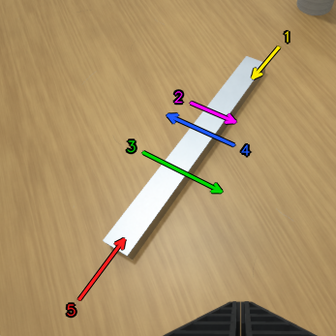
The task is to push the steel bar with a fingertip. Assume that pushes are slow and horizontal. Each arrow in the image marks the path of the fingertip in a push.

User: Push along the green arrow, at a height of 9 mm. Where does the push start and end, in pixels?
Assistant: From (143, 152) to (220, 191)

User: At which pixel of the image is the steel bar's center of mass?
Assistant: (198, 141)

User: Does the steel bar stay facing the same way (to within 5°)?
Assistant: No
